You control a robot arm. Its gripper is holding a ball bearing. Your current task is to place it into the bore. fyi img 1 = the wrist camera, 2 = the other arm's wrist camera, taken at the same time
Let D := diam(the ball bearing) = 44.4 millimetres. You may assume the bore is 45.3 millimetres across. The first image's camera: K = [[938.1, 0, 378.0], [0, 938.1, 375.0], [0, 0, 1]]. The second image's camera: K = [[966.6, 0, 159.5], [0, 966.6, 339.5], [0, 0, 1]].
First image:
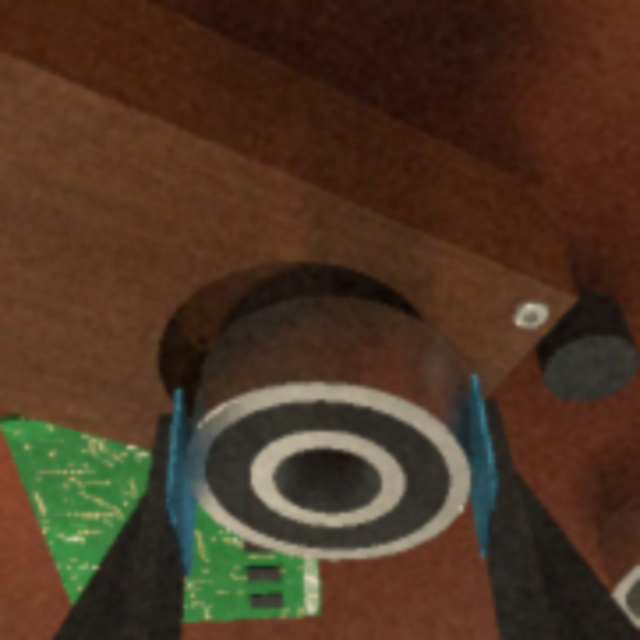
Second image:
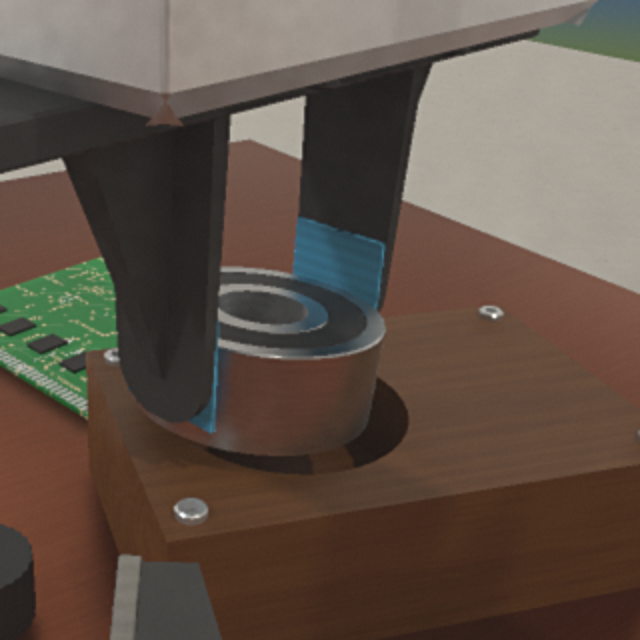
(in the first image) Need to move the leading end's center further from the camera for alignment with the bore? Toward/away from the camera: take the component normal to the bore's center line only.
no
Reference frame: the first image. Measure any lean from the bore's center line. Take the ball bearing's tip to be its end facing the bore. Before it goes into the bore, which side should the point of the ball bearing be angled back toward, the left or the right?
It should be angled back toward the left.
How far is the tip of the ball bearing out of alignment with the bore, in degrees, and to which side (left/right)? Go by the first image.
6 degrees, right
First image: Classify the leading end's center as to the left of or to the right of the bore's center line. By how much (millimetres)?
right, 6.1 mm
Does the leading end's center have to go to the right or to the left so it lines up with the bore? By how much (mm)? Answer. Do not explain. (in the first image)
left, 6.1 mm
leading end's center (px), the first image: [335, 395]
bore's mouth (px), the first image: [297, 367]
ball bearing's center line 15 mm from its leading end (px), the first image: [329, 466]
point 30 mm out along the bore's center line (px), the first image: [300, 518]
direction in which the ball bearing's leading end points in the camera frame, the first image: [0.04, -0.73, 0.69]
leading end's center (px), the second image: [249, 396]
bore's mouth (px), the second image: [287, 405]
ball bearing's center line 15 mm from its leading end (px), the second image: [259, 322]
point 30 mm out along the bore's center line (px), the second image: [299, 258]
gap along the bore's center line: 2.6 mm
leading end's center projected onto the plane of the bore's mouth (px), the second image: [248, 408]
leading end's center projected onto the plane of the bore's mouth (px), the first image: [334, 383]
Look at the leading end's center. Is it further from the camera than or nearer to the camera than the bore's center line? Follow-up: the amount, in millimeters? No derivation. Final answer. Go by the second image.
nearer, 2.1 mm
